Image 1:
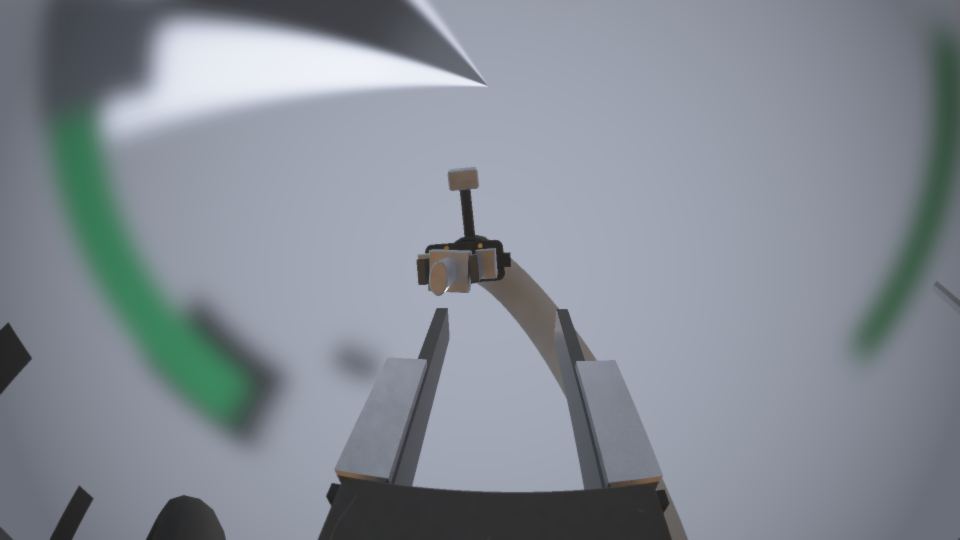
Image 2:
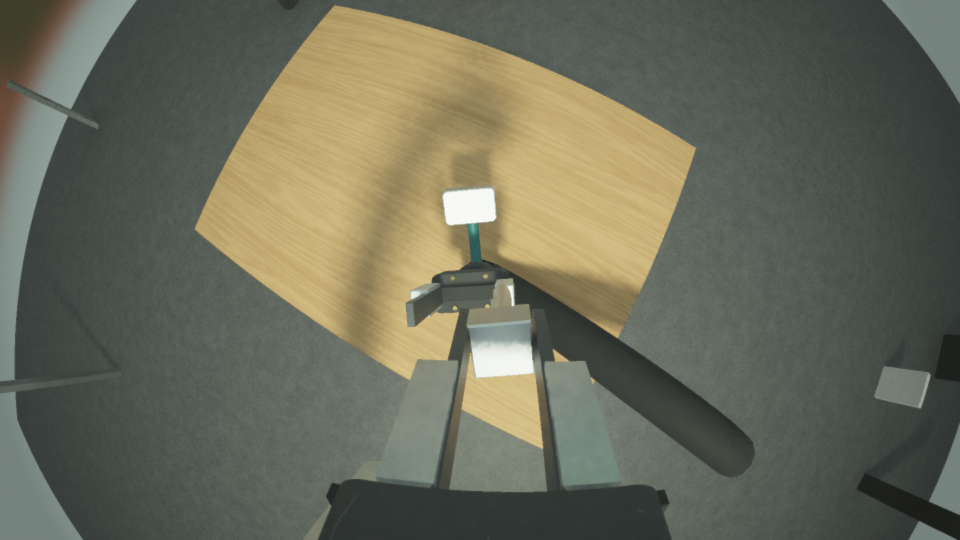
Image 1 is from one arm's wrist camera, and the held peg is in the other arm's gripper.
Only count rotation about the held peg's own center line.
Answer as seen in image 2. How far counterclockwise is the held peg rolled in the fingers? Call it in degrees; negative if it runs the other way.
6
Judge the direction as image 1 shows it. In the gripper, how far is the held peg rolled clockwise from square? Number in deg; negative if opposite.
6
